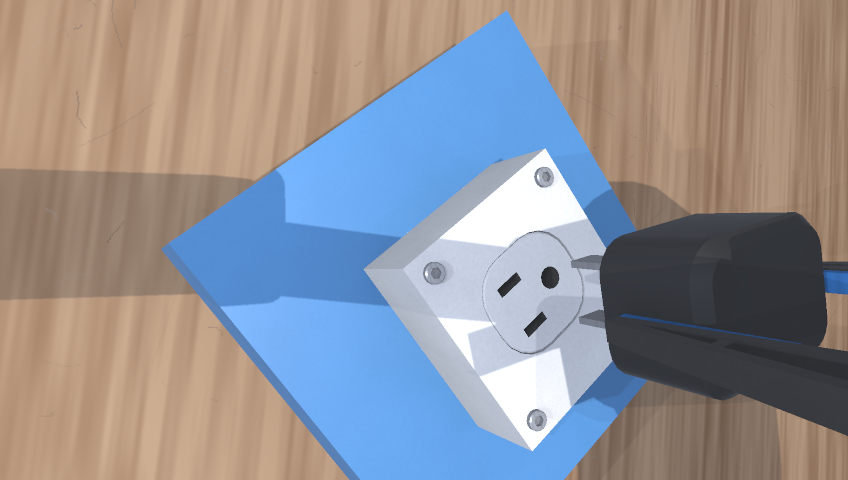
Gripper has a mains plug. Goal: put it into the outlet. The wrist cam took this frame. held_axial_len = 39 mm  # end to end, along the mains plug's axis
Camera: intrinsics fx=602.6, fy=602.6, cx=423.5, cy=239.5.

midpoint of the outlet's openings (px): (535, 291)
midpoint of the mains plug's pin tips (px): (600, 283)
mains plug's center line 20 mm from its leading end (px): (676, 292)
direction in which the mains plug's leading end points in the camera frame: [-0.49, -0.03, 0.87]
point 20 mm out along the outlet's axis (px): (588, 294)
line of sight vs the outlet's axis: 36 degrees
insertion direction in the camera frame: [-0.43, 0.04, 0.90]
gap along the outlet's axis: 20 mm
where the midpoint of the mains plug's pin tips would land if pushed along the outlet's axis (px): (545, 281)

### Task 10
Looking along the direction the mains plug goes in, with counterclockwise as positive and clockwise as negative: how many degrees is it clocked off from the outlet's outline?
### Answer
-25°

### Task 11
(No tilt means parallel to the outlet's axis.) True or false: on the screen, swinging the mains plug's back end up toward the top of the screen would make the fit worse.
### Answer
False

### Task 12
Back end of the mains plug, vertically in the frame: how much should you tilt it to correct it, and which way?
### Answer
4°, up

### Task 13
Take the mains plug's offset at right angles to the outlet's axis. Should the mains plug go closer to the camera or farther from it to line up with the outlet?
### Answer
Closer

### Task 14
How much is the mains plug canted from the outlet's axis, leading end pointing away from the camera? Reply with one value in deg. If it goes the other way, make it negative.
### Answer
-4

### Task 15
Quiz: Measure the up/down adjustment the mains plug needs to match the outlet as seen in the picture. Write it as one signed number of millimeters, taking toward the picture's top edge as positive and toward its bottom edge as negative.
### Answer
-3 mm

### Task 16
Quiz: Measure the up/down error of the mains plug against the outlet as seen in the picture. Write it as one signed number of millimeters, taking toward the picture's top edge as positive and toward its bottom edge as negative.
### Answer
+3 mm
